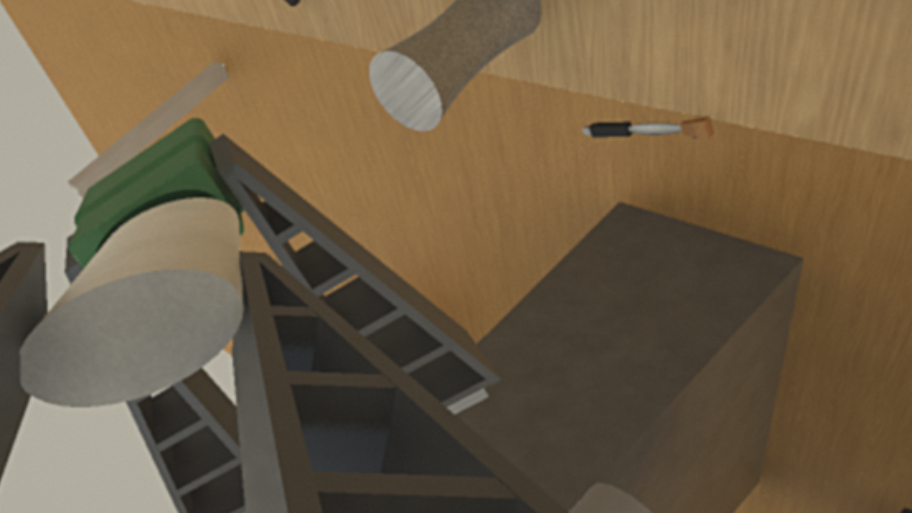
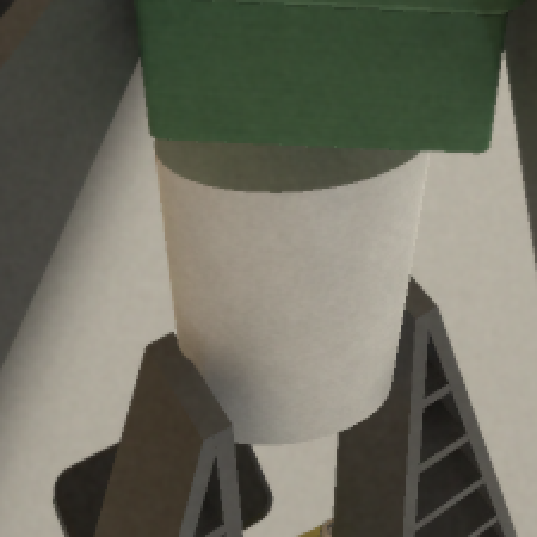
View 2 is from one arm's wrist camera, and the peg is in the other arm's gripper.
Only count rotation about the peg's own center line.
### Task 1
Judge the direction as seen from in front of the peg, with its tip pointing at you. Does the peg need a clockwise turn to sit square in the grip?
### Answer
no
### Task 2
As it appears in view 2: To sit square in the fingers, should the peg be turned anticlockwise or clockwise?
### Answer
anticlockwise
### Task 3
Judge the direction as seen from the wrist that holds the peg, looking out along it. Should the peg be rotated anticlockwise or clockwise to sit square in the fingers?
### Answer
clockwise
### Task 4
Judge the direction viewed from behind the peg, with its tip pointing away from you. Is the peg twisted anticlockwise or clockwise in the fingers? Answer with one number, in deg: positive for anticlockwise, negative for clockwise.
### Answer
25
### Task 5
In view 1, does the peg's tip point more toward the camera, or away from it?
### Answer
away
